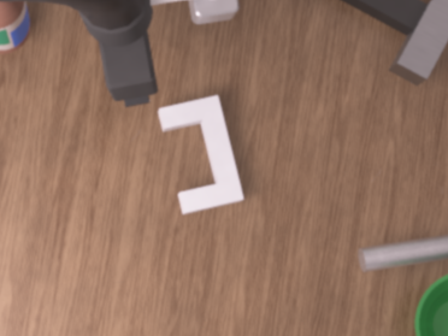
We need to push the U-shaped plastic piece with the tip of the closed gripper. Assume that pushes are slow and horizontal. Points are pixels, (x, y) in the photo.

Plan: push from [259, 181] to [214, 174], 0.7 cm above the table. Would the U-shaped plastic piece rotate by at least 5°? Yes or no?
Yes

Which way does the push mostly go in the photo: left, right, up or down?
left
